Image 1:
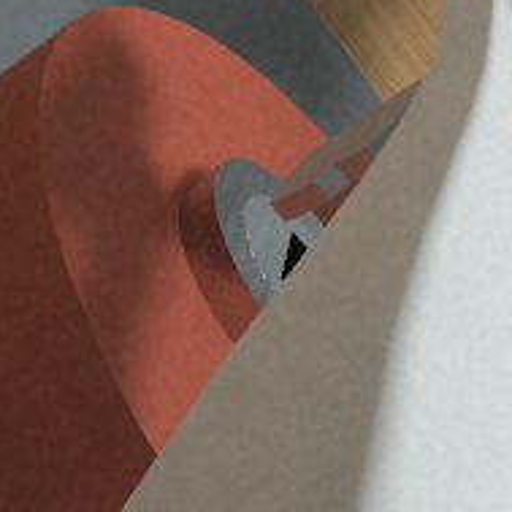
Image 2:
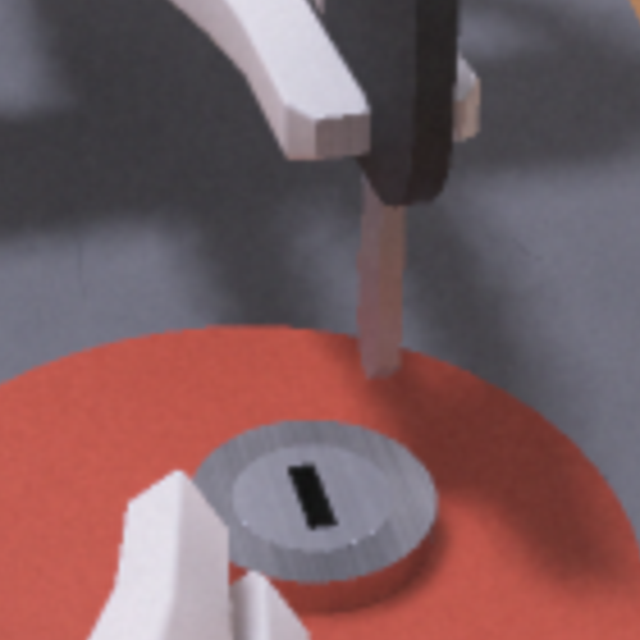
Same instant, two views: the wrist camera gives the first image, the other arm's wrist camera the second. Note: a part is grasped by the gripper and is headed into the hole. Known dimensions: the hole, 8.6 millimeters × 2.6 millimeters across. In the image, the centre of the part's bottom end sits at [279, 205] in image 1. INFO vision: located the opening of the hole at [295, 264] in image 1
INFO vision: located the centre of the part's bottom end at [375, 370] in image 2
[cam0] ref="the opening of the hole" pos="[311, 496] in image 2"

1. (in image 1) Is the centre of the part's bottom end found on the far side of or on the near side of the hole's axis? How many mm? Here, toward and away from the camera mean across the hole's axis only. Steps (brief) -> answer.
Image 1: leading end at [279, 205], hole at [295, 264]
Image 2: leading end at [375, 370], hole at [311, 496]
Let g be the gap along the axis, d the offset away from image 1's camera, and s the offset downward in image 1
s ≈ -4.8 mm
In image 1 it looks 1.5 mm out along the axis: 0.93 g + 0.37 d + 0.01 s = 1.5
In image 2 it looks 11.5 mm out along the axis: 0.75 g - 0.65 d + 0.05 s = 11.5
Solving: g = 6.1 mm, d = -11.1 mm
=> 11.1 mm to the near side
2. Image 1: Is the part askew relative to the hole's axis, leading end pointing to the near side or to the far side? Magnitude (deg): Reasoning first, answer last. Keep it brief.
If it were straight, the part would be seen about 69° from end-on
It's seen about 67° from end-on
Its tail end leans 69 - 67 = 2° to the near side, so its leading end points to the far side
=> 2° to the far side
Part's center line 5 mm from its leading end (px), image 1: [328, 173]
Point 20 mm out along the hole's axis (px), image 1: [480, 138]
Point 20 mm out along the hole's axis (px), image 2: [313, 309]
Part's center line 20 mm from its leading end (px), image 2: [380, 173]
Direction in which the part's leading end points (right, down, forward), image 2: [0.04, 0.80, 0.59]
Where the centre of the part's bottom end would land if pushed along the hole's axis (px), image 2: [373, 422]
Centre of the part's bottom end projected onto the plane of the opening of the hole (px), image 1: [220, 246]
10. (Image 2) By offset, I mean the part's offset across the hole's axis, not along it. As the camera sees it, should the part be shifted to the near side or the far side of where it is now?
the near side
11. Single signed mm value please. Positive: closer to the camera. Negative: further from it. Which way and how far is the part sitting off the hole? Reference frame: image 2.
-10.7
